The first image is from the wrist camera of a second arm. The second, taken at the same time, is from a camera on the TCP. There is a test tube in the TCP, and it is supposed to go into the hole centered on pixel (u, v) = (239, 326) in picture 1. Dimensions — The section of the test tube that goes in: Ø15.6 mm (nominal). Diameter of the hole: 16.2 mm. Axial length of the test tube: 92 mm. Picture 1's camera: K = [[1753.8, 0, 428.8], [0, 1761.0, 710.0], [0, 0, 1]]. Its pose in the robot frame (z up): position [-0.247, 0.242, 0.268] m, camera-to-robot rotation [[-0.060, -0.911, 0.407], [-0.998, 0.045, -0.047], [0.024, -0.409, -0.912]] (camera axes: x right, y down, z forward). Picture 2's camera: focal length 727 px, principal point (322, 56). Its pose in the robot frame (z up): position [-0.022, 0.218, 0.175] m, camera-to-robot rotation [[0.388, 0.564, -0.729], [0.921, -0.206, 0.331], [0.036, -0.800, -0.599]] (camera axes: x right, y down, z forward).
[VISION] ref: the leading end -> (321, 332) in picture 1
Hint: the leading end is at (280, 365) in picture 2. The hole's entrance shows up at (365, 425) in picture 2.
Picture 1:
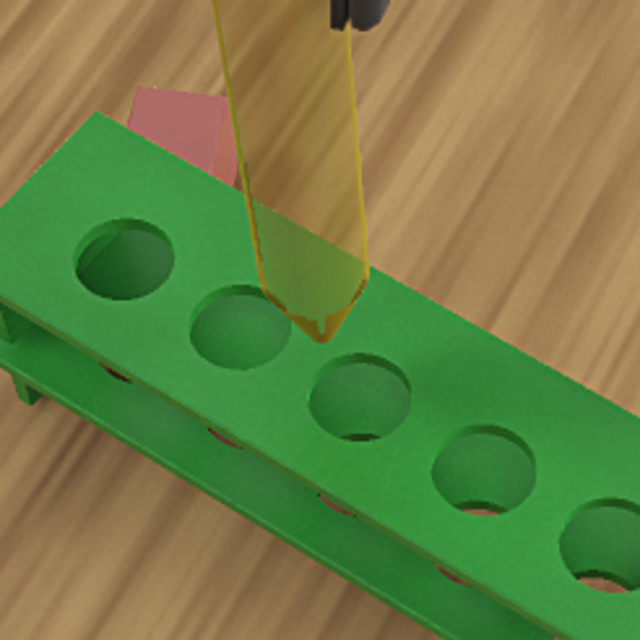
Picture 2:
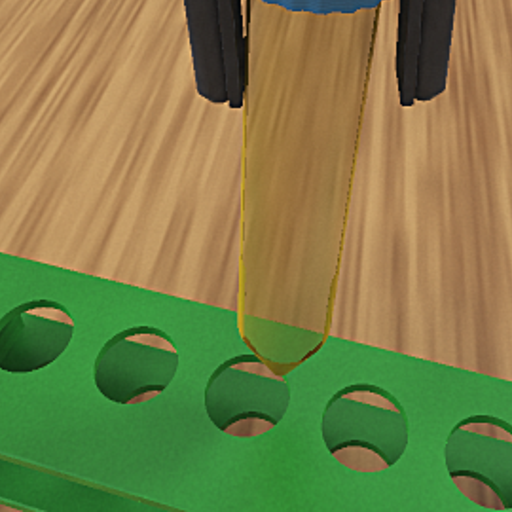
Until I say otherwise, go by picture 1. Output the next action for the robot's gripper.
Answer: Swing the test tube's back end 3° right, pivoting on its leading end. Move the test tube 1.2 cm left and 1.1 cm away from the camera. Then slide it straight in.
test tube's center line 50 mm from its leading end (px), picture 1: (289, 81)
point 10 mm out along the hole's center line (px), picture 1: (235, 286)
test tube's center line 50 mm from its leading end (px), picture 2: (298, 167)
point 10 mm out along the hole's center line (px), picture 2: (369, 397)
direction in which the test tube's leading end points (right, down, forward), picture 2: [-0.08, 0.80, 0.59]
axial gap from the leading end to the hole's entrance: 1.2 cm
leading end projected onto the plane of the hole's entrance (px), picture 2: (280, 400)
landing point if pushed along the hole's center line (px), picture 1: (324, 379)

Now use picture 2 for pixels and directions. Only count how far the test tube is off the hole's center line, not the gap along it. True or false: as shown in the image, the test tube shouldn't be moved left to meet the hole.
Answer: True
